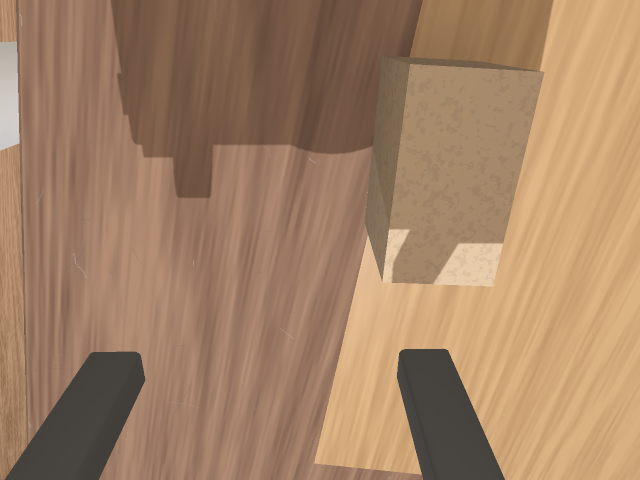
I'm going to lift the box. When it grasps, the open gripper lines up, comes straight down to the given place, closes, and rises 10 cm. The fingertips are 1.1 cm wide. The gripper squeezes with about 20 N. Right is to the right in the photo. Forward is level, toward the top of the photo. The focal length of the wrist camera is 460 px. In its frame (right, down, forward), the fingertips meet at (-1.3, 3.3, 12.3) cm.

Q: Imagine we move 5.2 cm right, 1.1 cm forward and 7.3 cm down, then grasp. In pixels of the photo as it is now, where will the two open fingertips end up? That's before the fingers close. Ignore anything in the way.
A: (329, 220) and (494, 220)

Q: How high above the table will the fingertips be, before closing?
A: 1.1 cm

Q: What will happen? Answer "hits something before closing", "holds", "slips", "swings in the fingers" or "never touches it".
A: holds
